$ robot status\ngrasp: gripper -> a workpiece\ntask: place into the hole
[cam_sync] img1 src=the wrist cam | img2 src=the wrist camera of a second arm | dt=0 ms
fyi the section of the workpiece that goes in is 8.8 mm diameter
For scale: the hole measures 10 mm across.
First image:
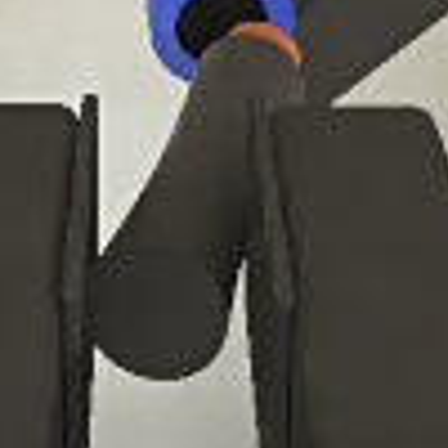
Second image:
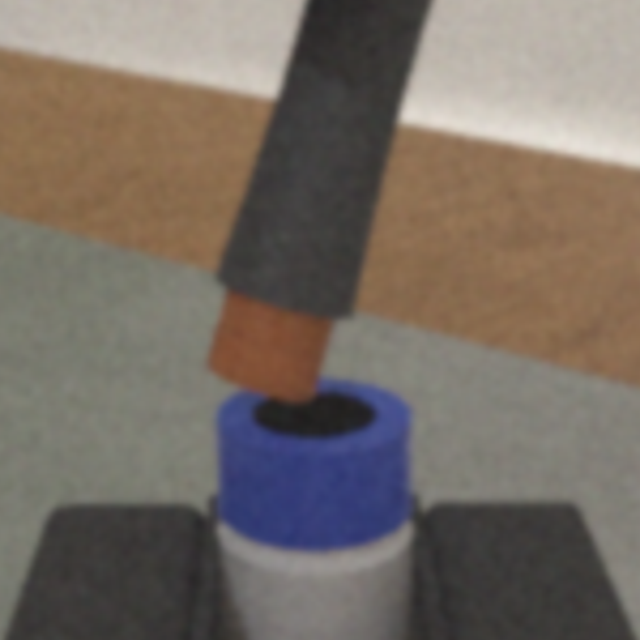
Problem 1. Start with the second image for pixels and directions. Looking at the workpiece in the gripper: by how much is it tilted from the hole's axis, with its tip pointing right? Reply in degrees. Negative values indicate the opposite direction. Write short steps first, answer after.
Tip at (259, 381)
20 mm back along its center line: (330, 132)
If it were straight, that would be at (254, 127)
The difference has a component of 76.2 px right
At about 13.28 px/mm, that's 76.2 / 13.28 = 5.7 mm
Its tail end leans asin(5.7 / 20) = 17° that way, so its tip points left
=> -17
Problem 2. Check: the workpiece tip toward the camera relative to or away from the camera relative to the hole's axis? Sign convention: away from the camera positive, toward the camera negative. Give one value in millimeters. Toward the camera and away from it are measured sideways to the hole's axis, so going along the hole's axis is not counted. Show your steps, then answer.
The second image: tip at (259, 381), hole at (314, 413)
The first image: tip at (259, 60), hole at (222, 25)
Let g be the gap along the axis, d the offset away from the second image's camera, and s the offset to the right in the second image
s ≈ -4.2 mm
In the second image it looks 2.5 mm out along the axis: 0.92 g + 0.38 d + 0.01 s = 2.5
In the first image it looks 3.0 mm across the axis (right is positive): -0.88 d - 0.47 s = 3.0
Solving: g = 3.2 mm, d = -1.2 mm
=> -1.2
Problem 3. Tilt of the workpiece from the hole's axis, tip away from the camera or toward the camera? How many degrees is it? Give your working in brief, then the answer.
If it were straight, the workpiece would be seen about 69° from end-on
It's seen about 78° from end-on
Its tail end leans 78 - 69 = 9° away from the camera, so its tip points toward the camera
=> Toward, 9°
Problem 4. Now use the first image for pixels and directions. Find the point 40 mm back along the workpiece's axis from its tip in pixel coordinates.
(176, 258)
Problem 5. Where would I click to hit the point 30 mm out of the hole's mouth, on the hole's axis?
(262, 194)
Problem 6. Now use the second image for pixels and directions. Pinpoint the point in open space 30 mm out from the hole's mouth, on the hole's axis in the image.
(310, 32)
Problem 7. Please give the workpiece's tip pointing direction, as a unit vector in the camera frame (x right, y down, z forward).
[-0.27, 0.96, 0.06]
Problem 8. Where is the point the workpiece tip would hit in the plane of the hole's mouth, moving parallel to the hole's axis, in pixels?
(259, 419)
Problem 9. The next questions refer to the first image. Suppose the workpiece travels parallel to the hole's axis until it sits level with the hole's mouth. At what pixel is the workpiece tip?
(255, 44)
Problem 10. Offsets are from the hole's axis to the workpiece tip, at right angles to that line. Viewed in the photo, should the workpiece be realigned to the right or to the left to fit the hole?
Left
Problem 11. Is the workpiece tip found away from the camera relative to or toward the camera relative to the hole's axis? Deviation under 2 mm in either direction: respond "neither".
Away
